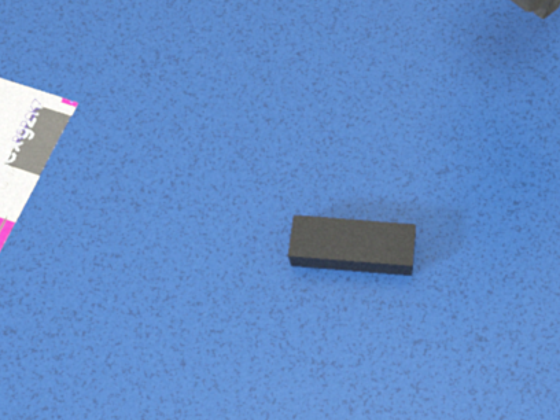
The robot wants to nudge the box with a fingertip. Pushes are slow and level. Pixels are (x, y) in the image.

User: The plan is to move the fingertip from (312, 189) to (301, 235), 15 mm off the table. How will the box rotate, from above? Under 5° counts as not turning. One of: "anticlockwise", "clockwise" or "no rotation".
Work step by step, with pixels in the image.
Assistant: In the image, it goes mostly down.
The center of mass is at (353, 245).
The push's line passes left of the center of mass.
Pushing down, left of the center of mass, turns it counterclockwise.
Answer: anticlockwise
